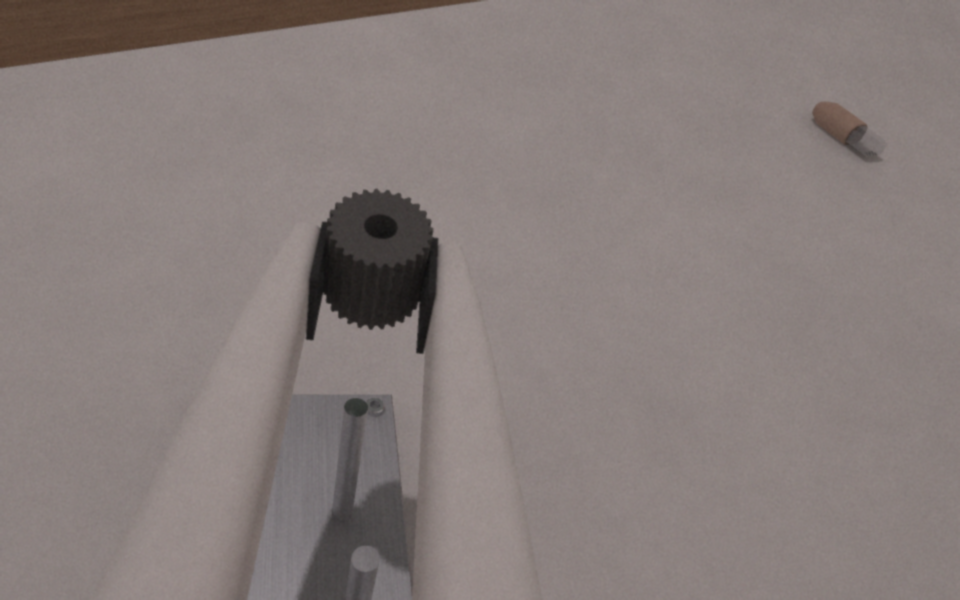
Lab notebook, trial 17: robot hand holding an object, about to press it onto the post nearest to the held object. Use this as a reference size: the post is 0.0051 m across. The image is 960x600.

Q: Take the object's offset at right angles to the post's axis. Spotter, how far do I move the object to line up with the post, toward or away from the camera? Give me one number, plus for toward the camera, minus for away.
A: +11.0 mm
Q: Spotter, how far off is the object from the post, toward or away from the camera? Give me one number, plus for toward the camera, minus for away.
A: -11.0 mm
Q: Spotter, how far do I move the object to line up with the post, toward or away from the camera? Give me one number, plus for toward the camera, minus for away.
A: +11.0 mm
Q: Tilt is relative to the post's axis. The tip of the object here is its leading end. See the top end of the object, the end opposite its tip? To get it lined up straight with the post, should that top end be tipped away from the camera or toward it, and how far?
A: Away from the camera, 9 degrees.
